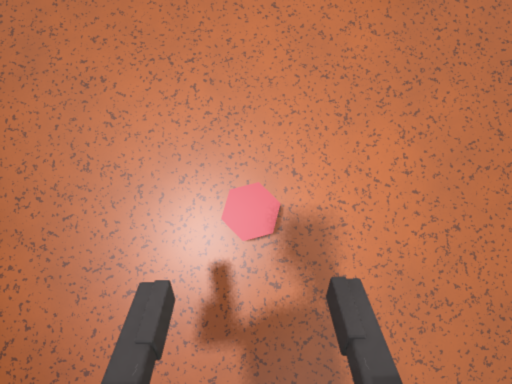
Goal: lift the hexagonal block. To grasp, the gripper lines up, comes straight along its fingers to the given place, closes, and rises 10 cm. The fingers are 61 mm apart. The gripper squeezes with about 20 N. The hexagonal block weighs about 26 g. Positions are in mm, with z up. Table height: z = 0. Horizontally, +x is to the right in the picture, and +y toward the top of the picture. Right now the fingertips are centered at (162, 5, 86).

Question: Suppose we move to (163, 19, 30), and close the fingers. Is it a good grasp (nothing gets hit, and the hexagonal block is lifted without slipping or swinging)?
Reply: No

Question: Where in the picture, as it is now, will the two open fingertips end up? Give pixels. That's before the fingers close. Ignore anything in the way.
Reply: (201, 248) and (302, 246)

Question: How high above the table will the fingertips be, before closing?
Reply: 30 mm
